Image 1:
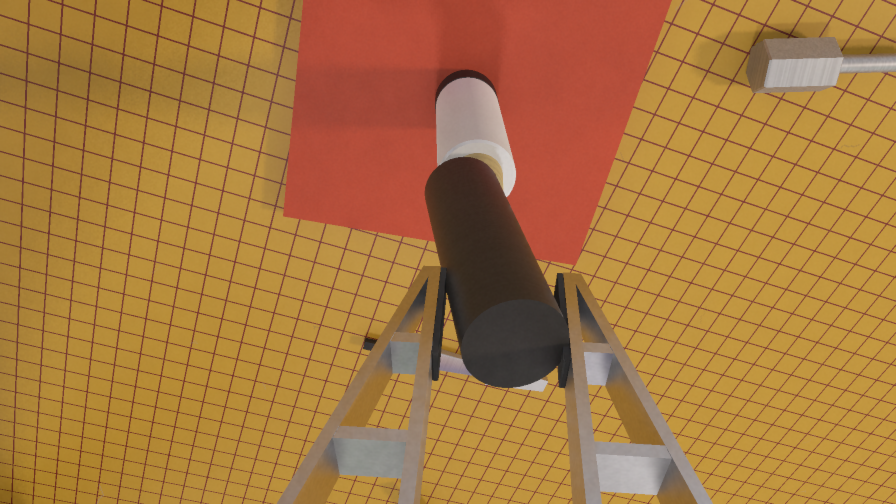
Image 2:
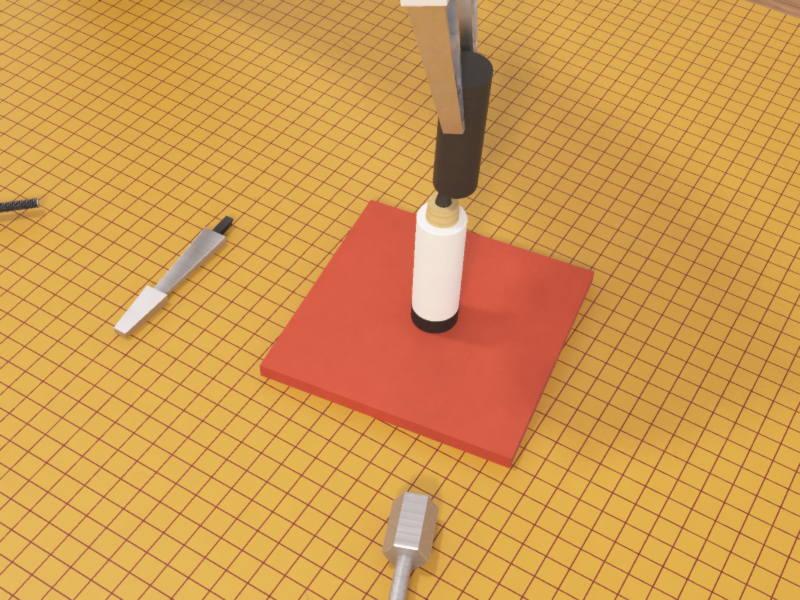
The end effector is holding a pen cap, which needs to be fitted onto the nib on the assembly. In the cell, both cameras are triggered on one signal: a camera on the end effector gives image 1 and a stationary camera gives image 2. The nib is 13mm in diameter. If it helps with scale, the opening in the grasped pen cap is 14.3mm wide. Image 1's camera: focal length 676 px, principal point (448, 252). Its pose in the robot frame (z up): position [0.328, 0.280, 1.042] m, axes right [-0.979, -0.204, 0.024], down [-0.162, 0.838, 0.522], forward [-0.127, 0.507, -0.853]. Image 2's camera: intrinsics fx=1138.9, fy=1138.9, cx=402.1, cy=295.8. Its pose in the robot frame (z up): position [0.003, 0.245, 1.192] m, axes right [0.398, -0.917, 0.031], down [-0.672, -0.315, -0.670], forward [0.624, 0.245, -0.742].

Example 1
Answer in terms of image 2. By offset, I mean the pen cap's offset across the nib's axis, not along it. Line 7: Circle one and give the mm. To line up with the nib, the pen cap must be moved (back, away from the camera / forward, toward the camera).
Forward, toward the camera, 4 mm

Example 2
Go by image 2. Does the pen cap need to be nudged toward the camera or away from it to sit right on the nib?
Toward it

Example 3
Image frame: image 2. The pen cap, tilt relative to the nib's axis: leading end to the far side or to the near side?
far side

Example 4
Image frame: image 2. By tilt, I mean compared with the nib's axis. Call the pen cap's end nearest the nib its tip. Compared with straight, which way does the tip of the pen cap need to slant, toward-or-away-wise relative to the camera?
Toward the camera

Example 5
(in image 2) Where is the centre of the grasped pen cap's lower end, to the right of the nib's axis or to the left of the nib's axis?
right

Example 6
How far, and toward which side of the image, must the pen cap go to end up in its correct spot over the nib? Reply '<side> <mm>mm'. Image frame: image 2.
left 4mm
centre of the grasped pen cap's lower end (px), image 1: (461, 191)
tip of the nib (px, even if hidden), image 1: (480, 200)
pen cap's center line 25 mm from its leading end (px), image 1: (480, 244)
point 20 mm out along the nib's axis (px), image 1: (486, 245)
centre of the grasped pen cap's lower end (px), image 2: (455, 182)
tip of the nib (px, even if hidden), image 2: (444, 191)
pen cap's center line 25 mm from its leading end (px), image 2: (460, 135)
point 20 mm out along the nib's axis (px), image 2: (447, 151)
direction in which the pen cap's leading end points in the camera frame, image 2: [-0.04, 0.59, 0.81]
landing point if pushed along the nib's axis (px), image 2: (454, 185)
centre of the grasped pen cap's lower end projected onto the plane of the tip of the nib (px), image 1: (461, 188)

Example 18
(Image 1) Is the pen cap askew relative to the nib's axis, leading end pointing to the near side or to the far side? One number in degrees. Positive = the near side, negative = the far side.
-1
